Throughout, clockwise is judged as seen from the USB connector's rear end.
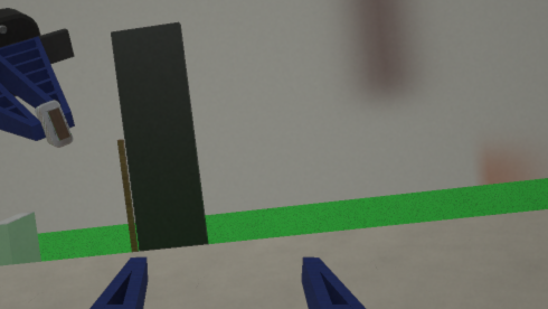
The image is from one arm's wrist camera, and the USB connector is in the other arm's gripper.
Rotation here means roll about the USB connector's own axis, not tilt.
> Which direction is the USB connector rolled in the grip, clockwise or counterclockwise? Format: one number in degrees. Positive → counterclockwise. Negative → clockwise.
0.2
